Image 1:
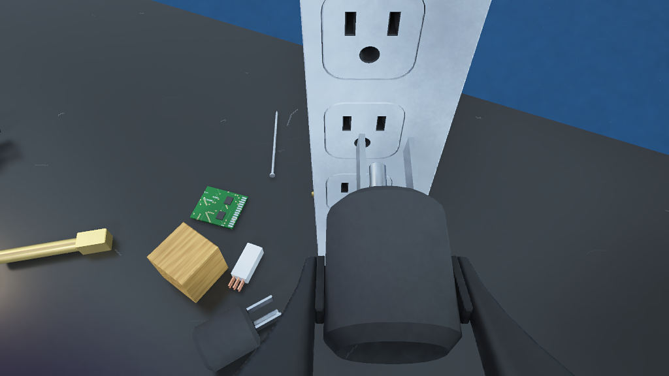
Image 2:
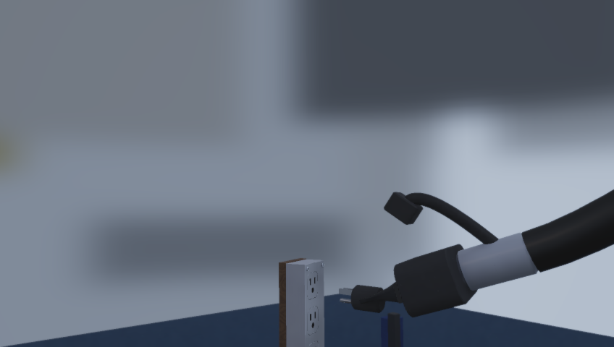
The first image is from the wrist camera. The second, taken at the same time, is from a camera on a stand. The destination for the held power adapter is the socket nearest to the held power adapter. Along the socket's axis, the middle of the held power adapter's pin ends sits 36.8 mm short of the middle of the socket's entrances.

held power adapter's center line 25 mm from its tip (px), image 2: (360, 297)
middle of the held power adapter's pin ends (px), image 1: (381, 153)
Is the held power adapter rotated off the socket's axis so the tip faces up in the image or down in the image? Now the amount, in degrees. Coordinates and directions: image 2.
up, 2°
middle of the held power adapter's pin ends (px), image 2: (340, 295)
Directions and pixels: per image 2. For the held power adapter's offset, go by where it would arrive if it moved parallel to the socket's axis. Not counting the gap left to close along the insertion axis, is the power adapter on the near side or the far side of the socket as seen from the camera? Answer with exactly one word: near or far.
far
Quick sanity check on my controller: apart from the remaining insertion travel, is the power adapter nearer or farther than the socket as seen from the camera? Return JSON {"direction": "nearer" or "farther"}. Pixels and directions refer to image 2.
{"direction": "farther"}
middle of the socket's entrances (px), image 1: (370, 38)
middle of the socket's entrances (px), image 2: (312, 285)
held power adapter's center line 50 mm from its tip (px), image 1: (391, 345)
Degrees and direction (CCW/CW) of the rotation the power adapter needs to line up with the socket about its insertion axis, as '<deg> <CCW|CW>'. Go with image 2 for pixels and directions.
5 CCW
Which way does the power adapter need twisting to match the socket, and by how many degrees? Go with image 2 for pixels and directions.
Counterclockwise, 5°
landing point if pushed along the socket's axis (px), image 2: (313, 292)
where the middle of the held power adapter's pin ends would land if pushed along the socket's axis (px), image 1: (374, 63)
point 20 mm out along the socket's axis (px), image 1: (374, 84)
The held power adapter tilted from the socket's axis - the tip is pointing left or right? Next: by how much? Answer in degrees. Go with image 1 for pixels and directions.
right, 1°
